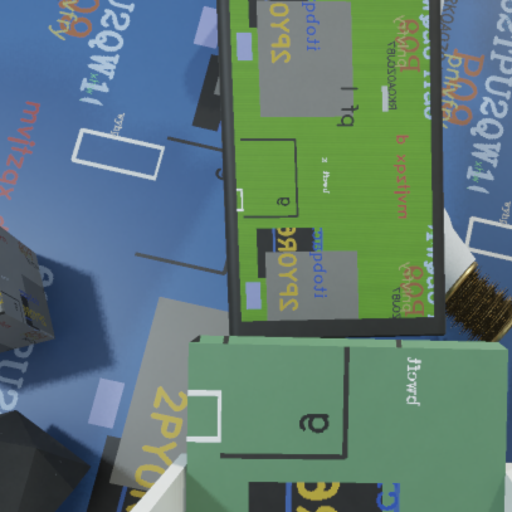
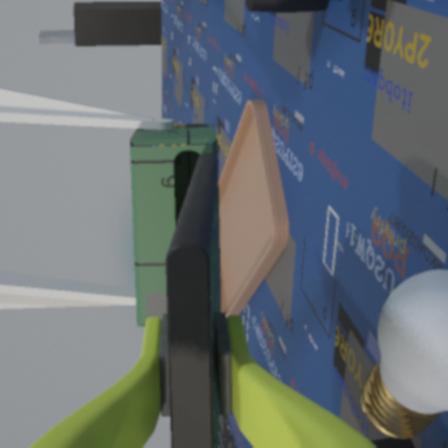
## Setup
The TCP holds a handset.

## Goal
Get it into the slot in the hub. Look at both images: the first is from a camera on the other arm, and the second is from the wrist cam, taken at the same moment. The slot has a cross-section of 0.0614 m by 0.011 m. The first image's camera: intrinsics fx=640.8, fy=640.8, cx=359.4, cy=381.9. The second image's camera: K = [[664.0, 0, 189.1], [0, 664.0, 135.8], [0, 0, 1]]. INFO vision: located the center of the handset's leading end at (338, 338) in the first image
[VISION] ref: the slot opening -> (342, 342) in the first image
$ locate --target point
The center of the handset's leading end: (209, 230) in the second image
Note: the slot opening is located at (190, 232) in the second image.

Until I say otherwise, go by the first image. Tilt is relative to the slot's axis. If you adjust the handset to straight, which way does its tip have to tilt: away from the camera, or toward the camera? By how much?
Toward the camera, 3.4 degrees

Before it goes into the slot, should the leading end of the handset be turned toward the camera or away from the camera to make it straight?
toward

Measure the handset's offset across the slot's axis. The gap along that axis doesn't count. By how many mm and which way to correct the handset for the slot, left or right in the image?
1.0 mm right

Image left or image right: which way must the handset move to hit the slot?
Image right

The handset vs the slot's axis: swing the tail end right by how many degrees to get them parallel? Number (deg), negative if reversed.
2.6

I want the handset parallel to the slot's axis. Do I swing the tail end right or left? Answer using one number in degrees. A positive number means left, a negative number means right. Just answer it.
-2.6

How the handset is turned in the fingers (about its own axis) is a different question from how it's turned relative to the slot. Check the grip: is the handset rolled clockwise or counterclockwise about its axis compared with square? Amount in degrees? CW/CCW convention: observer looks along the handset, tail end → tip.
0.1 deg clockwise

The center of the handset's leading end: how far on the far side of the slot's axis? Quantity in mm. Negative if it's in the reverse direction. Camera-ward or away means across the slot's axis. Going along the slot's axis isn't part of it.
7.2

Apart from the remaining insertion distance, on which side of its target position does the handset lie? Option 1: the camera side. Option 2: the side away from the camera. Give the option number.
2

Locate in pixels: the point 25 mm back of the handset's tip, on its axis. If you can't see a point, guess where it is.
(336, 243)

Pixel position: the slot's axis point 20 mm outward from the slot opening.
(344, 265)

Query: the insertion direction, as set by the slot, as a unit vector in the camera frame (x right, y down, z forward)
[-0.02, 1.00, 0.01]

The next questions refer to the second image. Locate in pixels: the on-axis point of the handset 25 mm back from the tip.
(208, 248)

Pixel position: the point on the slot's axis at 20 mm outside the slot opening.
(190, 248)

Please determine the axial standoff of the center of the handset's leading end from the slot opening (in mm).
1.6

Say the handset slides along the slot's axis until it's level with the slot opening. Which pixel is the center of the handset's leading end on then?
(209, 229)

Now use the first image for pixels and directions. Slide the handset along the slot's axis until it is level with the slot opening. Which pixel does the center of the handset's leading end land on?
(338, 344)

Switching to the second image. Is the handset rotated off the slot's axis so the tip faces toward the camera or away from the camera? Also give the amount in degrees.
2.9 deg away

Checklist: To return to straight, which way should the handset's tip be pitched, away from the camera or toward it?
The tip should be pitched 2.9° toward the camera.
